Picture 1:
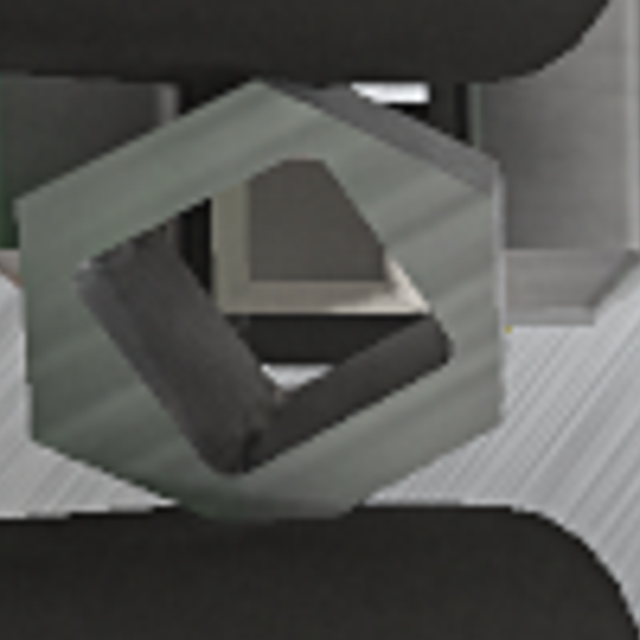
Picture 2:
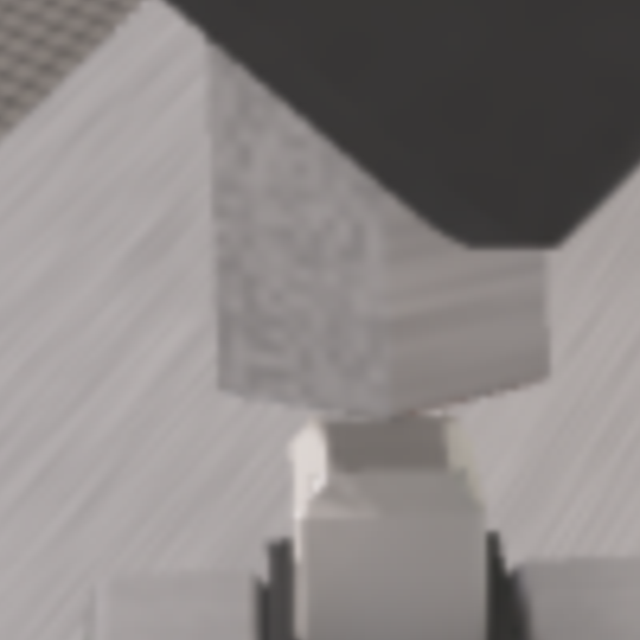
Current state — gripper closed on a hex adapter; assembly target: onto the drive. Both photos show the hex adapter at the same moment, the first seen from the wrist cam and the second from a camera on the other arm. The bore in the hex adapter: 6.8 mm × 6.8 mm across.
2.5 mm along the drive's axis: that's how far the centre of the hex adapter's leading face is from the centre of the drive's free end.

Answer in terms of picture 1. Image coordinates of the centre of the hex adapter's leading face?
[318, 256]
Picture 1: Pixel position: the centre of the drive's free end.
[317, 219]
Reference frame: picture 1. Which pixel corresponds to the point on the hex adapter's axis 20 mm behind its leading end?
[274, 308]
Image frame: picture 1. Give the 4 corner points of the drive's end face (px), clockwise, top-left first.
[226, 141], [403, 144], [406, 296], [230, 296]
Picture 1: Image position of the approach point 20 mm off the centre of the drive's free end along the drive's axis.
[272, 204]
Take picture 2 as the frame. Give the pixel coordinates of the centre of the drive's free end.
[385, 443]
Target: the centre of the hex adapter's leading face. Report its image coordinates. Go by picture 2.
[377, 360]
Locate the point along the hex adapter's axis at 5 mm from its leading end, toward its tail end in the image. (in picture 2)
[374, 220]
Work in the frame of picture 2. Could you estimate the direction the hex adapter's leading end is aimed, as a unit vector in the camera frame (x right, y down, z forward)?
[0.03, 0.99, 0.15]
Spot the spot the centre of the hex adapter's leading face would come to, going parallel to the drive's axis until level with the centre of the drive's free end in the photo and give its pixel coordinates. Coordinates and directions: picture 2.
[379, 428]
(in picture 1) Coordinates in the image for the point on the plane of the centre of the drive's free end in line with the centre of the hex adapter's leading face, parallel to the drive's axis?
[323, 257]
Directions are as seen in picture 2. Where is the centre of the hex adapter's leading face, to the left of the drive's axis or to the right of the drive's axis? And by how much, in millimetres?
left, 0.2 mm
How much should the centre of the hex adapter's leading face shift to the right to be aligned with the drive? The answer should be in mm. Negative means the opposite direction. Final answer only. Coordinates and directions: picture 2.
0.2
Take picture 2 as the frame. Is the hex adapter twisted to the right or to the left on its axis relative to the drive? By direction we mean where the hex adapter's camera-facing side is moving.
right
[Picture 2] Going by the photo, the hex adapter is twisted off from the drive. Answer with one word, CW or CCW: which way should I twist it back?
CW
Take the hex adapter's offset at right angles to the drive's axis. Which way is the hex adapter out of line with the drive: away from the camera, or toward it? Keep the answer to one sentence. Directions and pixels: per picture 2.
It is out of line away from the camera.
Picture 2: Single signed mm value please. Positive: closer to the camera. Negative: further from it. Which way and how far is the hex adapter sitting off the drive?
-1.3
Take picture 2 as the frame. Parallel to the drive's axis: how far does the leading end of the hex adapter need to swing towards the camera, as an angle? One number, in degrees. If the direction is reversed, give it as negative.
-4.7
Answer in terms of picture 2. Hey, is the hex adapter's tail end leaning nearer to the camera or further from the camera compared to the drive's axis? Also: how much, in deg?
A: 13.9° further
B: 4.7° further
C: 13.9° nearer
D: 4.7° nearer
B
